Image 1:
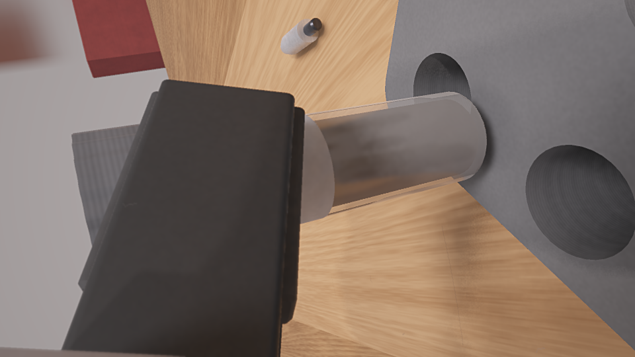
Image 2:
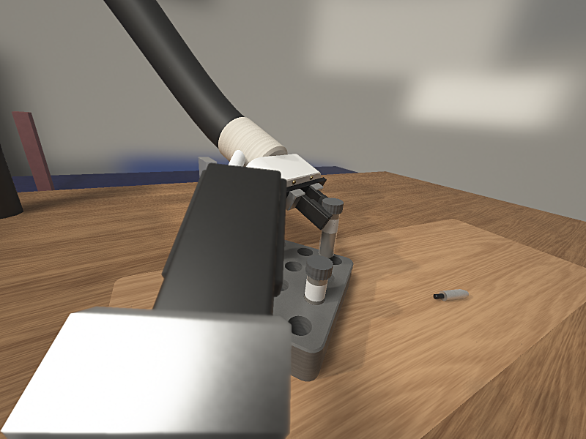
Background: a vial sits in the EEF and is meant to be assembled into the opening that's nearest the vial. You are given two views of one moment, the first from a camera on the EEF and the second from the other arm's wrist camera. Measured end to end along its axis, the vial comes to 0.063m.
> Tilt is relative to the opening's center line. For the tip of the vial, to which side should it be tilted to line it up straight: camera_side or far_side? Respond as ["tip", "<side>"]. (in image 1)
["tip", "camera_side"]
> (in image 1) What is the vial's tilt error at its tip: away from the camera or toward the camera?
The tip is off by 3° away from the camera.
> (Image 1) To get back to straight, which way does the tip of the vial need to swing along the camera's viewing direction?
Toward the camera
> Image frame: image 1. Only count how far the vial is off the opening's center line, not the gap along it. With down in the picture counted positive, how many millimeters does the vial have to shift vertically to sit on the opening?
-8.0 mm
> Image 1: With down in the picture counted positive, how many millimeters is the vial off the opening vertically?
8.0 mm
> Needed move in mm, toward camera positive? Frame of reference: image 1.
-6.3 mm
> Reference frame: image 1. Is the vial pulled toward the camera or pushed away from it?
pulled
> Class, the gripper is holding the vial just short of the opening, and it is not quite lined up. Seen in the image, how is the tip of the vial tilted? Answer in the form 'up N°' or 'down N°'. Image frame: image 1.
down 2°
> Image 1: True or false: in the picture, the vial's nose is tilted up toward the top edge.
False
